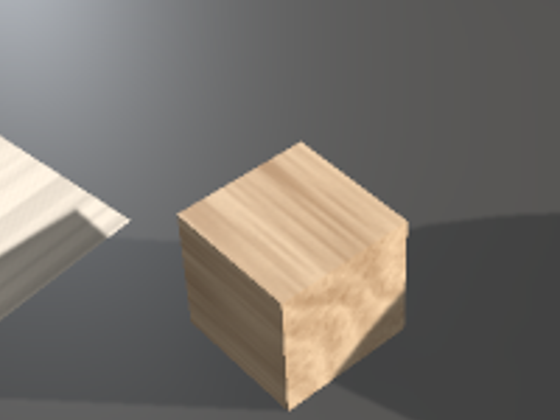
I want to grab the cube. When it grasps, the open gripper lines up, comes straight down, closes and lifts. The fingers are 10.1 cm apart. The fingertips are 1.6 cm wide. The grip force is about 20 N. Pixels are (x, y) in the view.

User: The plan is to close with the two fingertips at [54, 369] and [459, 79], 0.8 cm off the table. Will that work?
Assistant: No
